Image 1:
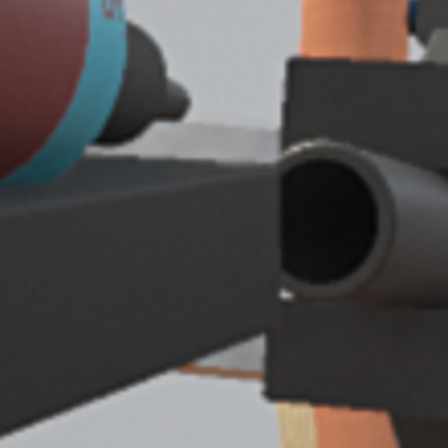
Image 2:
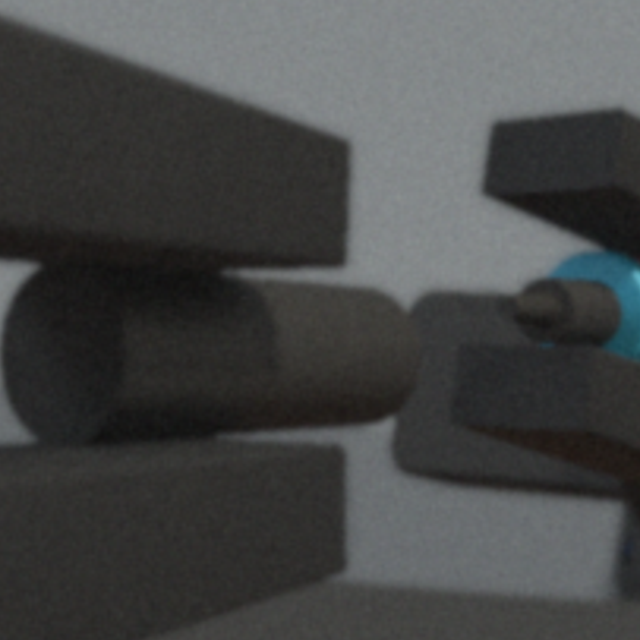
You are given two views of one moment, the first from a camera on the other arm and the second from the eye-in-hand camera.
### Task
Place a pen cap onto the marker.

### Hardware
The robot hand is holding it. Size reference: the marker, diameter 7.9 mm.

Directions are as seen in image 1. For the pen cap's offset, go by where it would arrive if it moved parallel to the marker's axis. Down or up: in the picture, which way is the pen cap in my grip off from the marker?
down

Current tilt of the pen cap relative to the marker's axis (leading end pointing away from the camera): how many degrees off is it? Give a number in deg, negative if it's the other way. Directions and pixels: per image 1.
0
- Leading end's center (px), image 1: (319, 221)
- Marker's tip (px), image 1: (173, 103)
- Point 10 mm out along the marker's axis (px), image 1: (237, 123)
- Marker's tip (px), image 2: (507, 307)
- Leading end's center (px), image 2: (363, 356)
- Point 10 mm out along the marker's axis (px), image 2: (460, 303)
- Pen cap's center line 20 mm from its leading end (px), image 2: (215, 354)
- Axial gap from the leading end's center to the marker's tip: 27.4 mm
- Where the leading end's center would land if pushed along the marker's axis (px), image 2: (509, 358)
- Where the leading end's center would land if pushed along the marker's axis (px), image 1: (161, 190)
